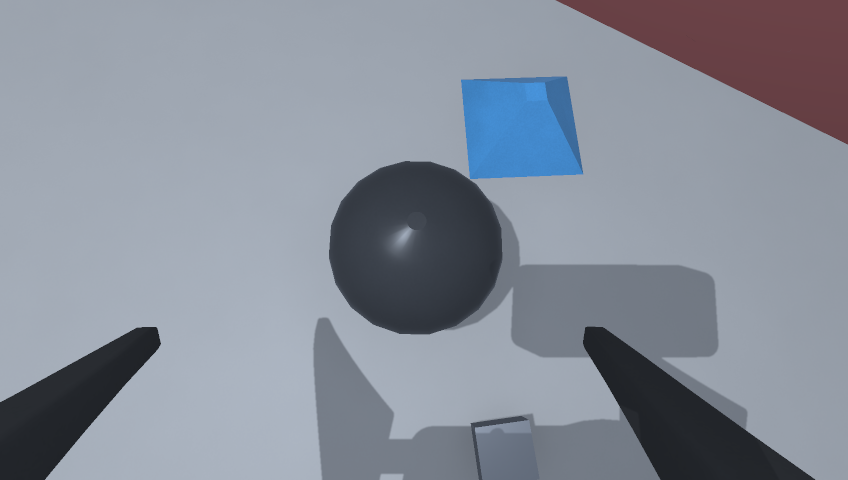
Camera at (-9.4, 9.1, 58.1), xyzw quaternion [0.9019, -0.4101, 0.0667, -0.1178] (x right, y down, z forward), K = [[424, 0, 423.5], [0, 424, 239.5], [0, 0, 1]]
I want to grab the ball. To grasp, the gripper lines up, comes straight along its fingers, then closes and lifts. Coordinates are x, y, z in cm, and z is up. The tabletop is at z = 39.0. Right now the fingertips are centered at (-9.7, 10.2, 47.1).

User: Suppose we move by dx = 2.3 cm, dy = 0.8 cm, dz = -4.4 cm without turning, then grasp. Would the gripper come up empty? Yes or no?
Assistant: No

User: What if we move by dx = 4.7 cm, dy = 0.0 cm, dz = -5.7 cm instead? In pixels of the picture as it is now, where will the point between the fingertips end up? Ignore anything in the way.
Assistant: (464, 253)

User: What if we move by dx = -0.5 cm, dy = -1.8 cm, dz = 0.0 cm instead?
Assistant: (416, 402)

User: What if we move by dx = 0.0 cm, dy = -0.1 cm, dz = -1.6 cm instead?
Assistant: (382, 341)

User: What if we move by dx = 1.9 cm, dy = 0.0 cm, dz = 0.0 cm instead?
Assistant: (423, 279)
